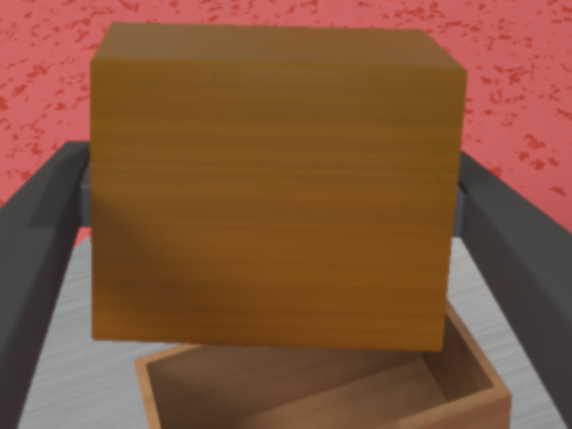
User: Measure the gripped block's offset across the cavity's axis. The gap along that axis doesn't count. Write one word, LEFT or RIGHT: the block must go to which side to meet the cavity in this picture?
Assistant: RIGHT
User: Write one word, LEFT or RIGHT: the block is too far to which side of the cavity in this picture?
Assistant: LEFT
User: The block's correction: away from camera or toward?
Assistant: Toward the camera.
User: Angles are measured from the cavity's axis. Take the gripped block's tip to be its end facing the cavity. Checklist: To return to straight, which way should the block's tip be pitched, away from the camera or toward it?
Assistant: The tip should be pitched 18.7° away from the camera.
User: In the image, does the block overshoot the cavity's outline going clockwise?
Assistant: Yes.
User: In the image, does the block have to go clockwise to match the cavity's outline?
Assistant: No.
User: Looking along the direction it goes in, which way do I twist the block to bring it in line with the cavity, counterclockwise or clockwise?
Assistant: Twist it 14.6° counterclockwise.
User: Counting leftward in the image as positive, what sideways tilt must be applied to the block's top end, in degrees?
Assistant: 9.7°
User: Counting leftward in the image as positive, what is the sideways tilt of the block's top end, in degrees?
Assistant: -9.7°
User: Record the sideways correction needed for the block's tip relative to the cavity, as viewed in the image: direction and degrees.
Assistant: Right, 9.7°
